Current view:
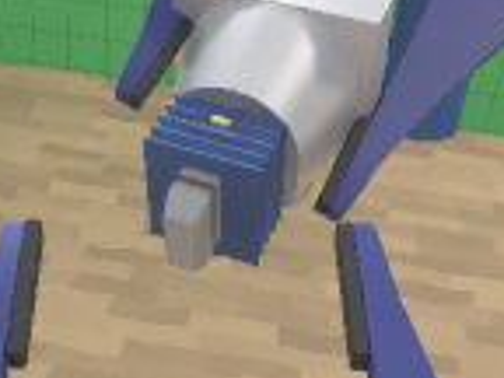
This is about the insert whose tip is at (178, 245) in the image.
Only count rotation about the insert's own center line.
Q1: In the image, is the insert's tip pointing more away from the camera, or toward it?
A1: Toward
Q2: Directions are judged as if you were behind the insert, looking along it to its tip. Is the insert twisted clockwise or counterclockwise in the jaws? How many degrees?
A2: Clockwise, 20.0 degrees
